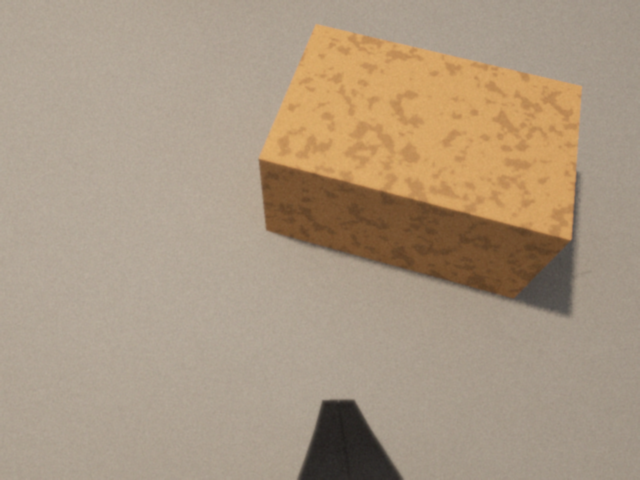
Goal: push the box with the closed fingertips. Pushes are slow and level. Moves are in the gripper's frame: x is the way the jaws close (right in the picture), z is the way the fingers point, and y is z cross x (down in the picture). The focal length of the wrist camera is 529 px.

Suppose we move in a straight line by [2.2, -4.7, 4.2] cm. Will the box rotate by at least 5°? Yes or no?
No
